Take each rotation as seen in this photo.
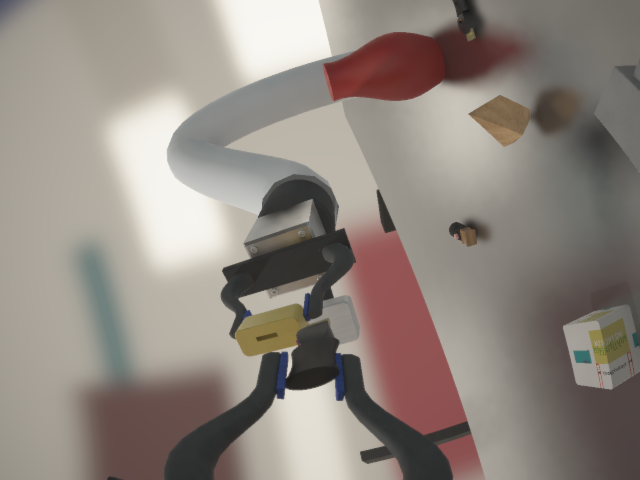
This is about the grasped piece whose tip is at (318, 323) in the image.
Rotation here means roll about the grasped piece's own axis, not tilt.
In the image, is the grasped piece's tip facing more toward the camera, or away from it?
Away

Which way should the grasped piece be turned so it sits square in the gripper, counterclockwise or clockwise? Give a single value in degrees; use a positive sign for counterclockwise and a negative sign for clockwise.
-24
